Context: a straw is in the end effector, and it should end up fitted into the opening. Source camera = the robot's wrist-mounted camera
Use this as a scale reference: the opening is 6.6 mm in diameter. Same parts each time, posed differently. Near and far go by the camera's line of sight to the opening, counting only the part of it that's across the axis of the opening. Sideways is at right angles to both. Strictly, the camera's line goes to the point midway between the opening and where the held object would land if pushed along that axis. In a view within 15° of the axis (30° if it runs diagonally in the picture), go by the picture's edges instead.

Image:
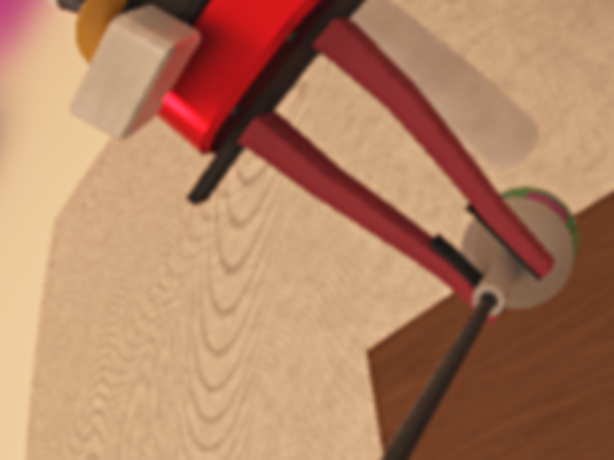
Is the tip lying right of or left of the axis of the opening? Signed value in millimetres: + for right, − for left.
0
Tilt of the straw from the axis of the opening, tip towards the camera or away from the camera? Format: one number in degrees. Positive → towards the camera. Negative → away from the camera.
0.0
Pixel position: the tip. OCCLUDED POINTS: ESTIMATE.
(485, 305)
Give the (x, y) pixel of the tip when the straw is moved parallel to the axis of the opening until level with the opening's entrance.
(488, 301)

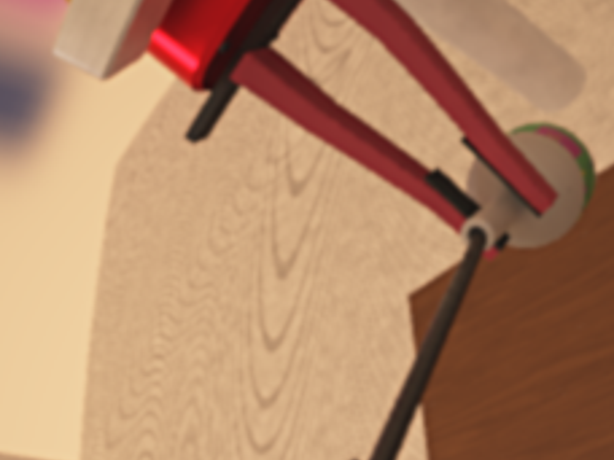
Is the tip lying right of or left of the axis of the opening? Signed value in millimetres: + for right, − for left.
1
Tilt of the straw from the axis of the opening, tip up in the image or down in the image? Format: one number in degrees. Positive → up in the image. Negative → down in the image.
6.2
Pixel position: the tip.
(479, 240)
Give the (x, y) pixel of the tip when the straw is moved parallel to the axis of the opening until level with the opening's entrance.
(480, 239)

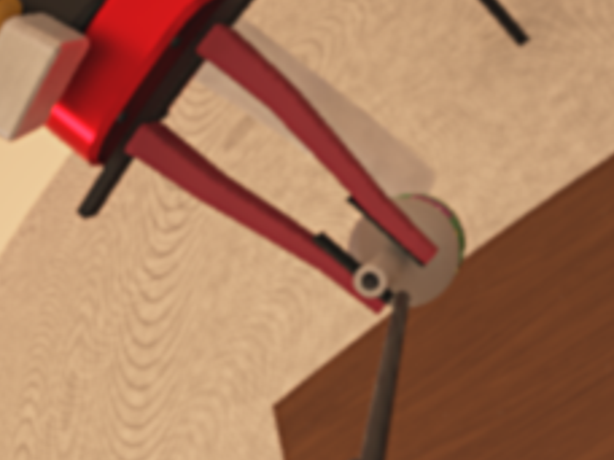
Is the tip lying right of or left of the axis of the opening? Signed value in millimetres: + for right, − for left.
11
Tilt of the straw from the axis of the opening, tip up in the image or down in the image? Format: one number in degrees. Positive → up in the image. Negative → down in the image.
6.3
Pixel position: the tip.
(402, 298)
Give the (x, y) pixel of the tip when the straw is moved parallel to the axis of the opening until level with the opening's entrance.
(402, 297)

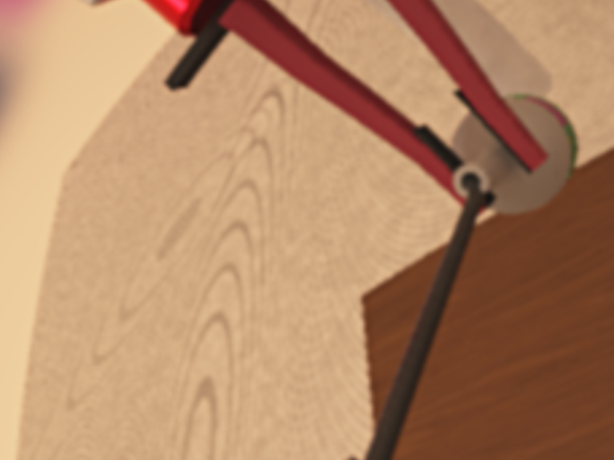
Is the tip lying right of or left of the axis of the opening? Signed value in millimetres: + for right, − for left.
3
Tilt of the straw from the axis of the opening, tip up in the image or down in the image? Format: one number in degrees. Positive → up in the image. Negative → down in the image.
16.9
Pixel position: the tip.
(476, 195)
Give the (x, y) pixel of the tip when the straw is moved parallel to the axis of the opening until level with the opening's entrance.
(479, 193)

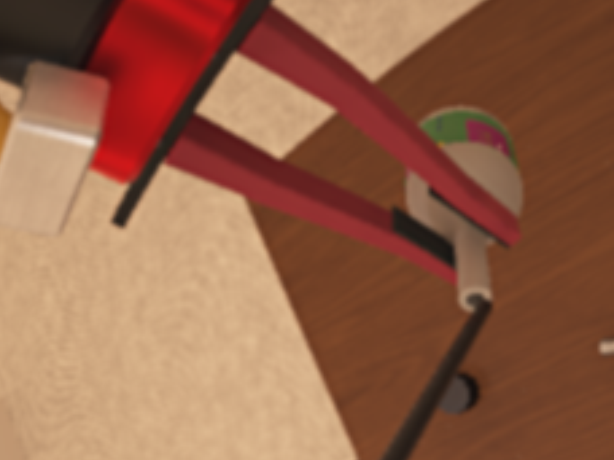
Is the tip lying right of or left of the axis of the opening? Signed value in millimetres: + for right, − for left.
3
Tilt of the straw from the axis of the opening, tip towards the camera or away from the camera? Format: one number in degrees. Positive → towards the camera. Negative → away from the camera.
-23.6
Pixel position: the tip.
(485, 305)
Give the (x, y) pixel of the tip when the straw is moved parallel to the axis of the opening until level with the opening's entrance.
(483, 291)
